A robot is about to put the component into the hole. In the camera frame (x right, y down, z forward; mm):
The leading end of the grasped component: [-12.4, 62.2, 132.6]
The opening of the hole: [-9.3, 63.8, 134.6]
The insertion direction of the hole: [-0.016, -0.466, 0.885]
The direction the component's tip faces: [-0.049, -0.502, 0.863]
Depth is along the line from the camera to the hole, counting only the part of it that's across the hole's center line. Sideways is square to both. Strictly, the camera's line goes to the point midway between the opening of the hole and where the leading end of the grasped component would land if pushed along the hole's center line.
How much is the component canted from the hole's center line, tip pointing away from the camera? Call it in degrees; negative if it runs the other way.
-2
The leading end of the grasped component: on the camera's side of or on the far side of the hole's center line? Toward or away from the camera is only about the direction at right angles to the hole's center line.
Camera's side
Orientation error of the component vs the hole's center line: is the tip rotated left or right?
Left
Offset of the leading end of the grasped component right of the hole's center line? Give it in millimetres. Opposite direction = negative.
-3.3
